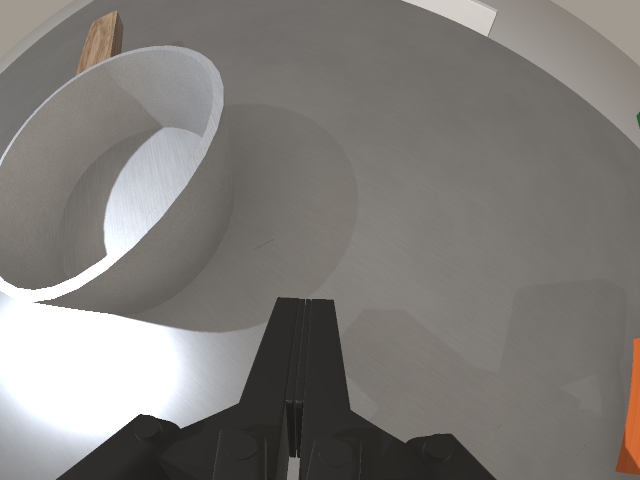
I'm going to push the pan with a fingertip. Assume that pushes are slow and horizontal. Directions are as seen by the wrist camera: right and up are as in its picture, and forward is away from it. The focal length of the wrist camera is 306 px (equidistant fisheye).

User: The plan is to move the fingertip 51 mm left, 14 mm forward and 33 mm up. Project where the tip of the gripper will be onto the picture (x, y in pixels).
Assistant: (163, 217)

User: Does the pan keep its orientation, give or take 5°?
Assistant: Yes.
